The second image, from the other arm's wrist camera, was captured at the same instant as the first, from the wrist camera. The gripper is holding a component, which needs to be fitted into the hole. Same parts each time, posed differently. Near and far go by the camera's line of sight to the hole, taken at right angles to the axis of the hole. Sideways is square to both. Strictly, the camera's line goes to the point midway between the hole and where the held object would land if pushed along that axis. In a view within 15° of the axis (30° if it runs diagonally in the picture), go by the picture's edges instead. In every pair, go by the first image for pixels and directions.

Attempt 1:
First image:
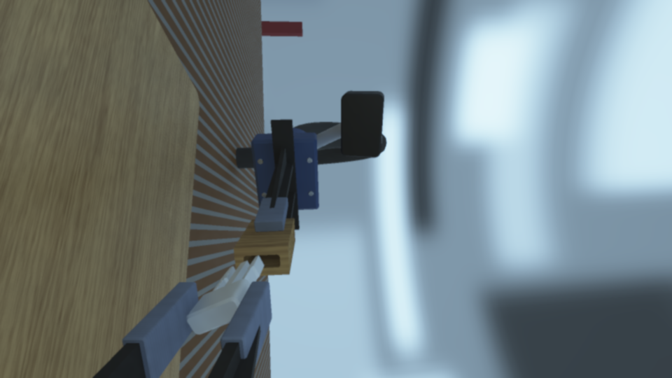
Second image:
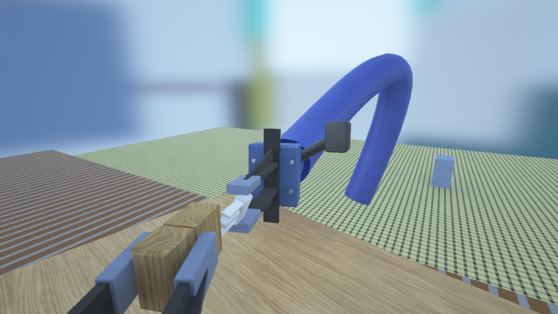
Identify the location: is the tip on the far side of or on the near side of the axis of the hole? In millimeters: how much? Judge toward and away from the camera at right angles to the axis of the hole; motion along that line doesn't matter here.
0.9 mm to the near side
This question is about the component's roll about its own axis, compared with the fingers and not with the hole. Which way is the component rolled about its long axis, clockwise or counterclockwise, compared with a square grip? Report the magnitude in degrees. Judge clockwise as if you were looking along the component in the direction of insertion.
23 degrees counterclockwise
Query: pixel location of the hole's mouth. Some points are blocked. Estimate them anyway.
(262,261)

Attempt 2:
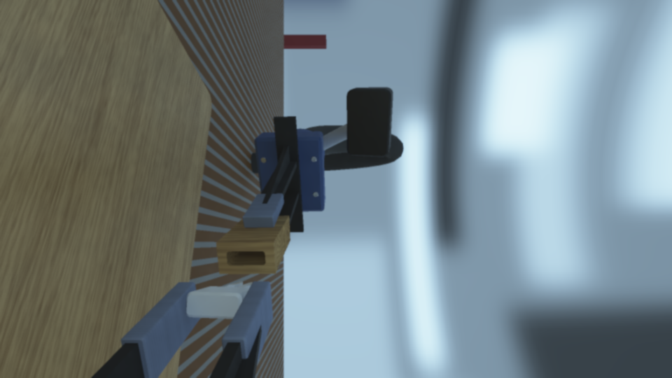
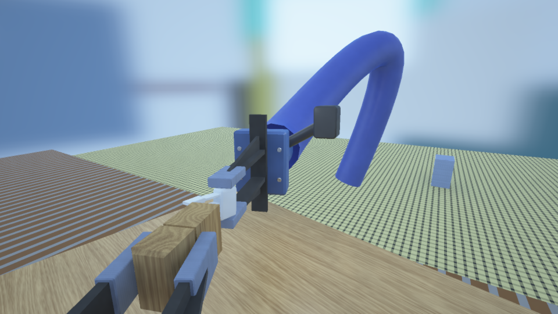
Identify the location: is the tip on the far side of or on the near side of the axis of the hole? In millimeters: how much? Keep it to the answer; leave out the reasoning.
10.0 mm to the far side
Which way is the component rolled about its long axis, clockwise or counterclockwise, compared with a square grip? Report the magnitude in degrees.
1 degree clockwise
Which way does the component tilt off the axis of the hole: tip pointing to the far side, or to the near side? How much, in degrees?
15 degrees to the far side
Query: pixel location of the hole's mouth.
(246,258)
